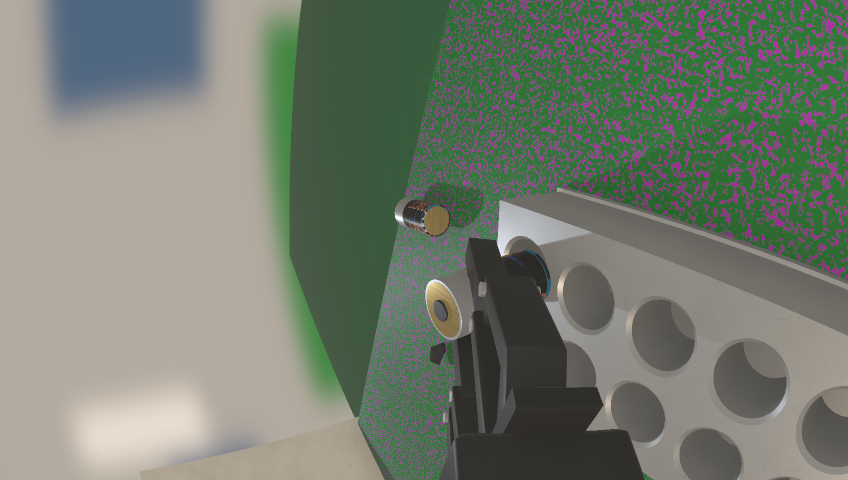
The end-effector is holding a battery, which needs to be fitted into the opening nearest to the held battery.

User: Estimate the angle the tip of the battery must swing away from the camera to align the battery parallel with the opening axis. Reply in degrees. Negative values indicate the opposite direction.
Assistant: 0
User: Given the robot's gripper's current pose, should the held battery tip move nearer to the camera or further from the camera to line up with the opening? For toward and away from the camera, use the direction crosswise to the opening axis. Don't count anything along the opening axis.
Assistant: further
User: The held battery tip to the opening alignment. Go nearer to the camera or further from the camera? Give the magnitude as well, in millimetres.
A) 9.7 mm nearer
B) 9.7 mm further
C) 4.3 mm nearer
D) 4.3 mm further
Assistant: D
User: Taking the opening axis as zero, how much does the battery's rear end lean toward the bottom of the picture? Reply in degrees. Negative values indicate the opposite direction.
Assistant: +4
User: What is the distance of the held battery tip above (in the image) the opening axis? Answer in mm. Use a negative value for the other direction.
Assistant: -4.2
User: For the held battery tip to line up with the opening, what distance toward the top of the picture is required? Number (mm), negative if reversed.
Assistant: +4.2
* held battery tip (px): [530, 275]
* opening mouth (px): [524, 268]
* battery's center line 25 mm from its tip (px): [490, 292]
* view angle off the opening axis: 50 degrees
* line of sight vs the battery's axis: 49 degrees
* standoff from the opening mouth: 0.9 mm
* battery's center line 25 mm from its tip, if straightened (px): [488, 288]
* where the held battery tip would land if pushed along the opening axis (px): [532, 275]
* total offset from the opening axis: 6.0 mm
